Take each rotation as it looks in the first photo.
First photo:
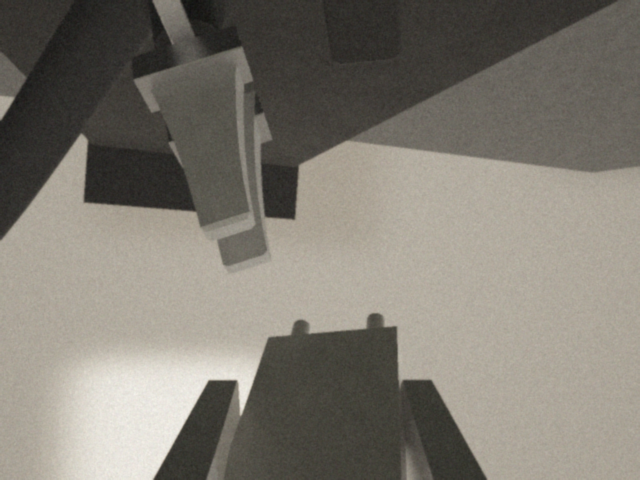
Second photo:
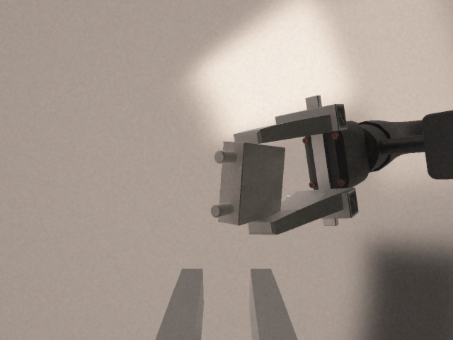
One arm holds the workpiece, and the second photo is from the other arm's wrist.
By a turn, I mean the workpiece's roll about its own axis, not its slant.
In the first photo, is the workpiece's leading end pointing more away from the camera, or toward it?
away

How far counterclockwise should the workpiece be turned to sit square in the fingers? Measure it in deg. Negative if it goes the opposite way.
-11.0

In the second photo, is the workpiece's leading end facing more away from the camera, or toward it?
toward
